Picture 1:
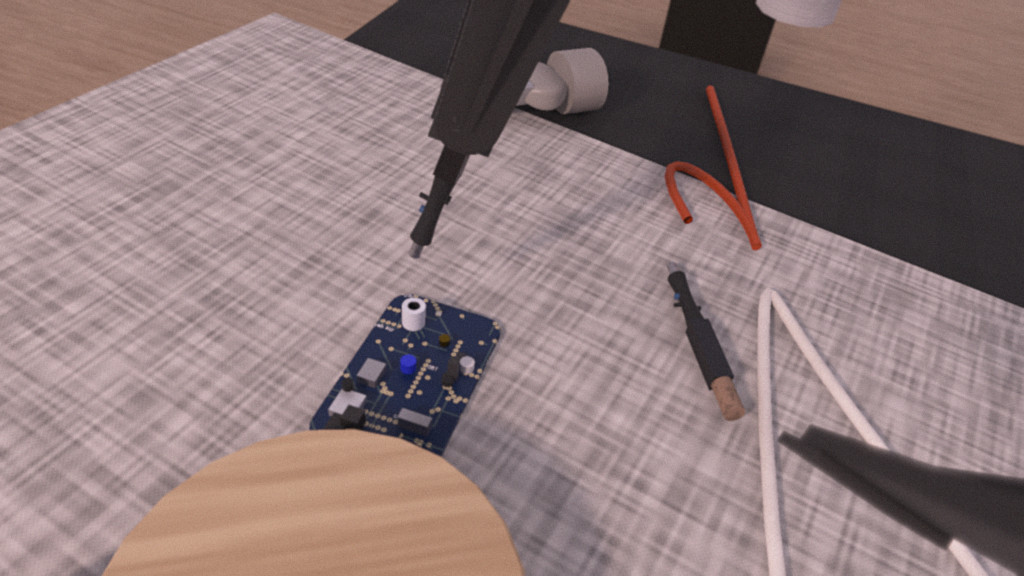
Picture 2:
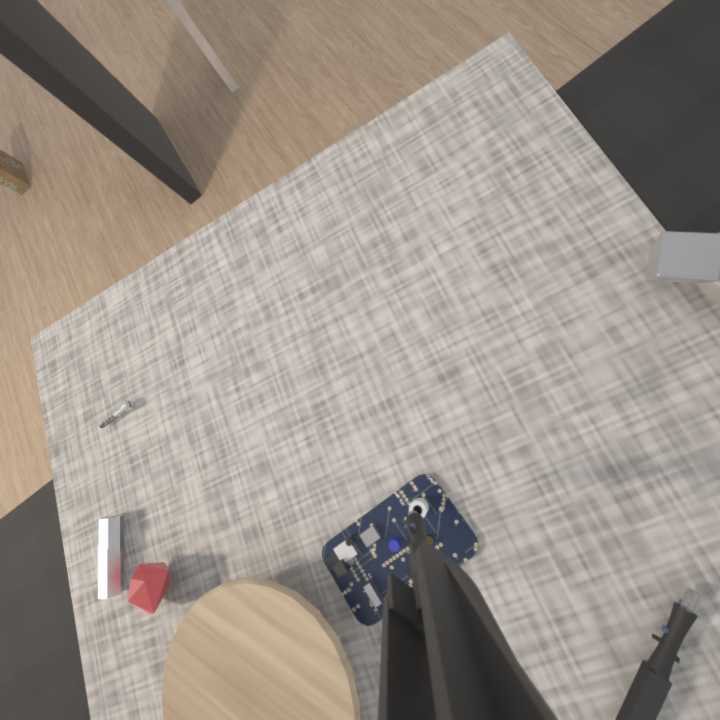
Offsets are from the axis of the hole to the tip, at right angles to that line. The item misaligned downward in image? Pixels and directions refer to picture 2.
No

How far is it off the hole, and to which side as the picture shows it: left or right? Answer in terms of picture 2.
1 mm to the right

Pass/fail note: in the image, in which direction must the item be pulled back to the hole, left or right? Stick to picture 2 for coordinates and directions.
Left

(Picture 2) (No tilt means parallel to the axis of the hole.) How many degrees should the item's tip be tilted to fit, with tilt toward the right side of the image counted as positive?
14°

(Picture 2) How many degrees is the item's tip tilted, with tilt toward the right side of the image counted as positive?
-14°

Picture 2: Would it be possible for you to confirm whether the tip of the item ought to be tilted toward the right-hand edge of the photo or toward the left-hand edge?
It ought to be tilted toward the right-hand edge.

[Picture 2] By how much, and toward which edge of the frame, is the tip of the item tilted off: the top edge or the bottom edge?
9° toward the top edge

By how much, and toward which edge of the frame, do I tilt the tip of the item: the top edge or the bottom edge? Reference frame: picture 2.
9° toward the bottom edge
